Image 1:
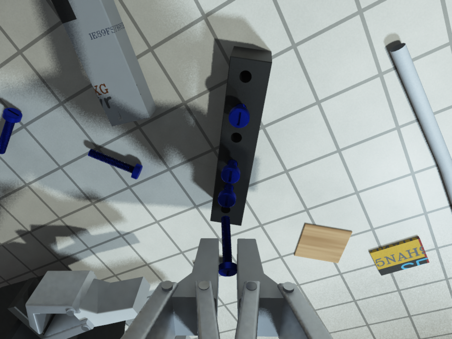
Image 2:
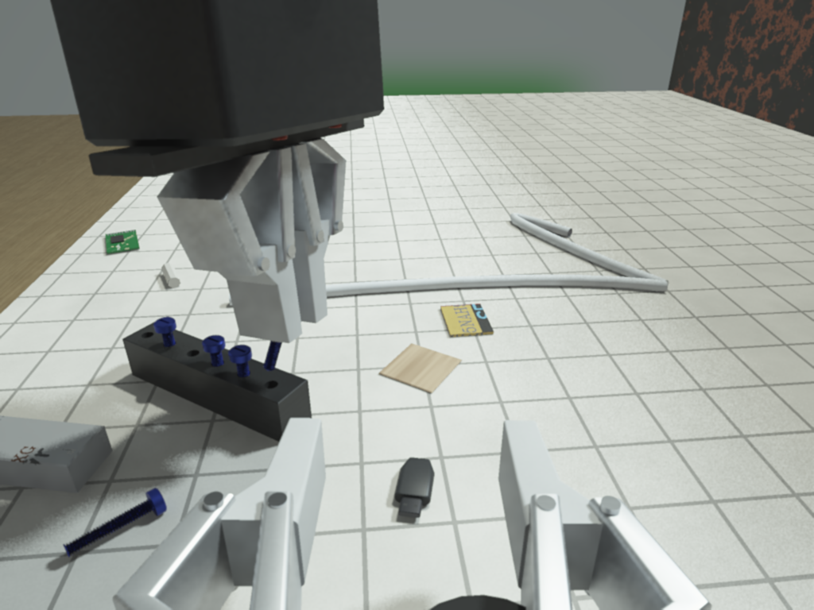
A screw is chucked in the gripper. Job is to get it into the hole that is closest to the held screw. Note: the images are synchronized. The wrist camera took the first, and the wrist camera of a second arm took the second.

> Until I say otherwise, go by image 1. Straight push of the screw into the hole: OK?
No. Tilt the screw's back end 10° left and 17° towards the camera, pivoting on its tip. Shift the screw 0.7 mm left and 0.6 mm away from the camera. Then slide it straight in.
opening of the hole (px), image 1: [225, 209]
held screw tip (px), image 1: [225, 217]
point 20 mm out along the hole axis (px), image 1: [221, 233]
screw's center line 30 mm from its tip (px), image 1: [227, 269]
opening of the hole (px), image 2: [271, 384]
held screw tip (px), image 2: [269, 367]
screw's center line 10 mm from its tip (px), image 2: [274, 348]
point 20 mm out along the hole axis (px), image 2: [265, 344]
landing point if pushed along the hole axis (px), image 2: [271, 383]
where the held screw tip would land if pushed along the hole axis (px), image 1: [226, 208]

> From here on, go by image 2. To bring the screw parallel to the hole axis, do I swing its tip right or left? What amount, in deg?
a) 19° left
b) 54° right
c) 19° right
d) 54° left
c
